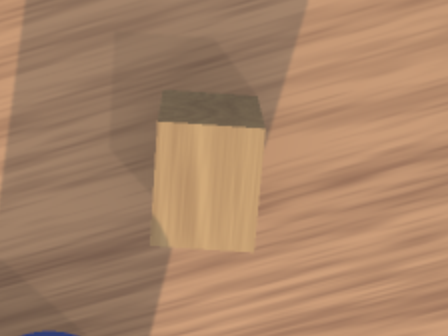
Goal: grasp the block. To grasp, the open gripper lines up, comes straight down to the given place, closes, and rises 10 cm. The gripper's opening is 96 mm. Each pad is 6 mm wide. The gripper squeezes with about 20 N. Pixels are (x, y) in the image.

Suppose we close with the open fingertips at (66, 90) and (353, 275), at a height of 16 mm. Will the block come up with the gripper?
Yes.
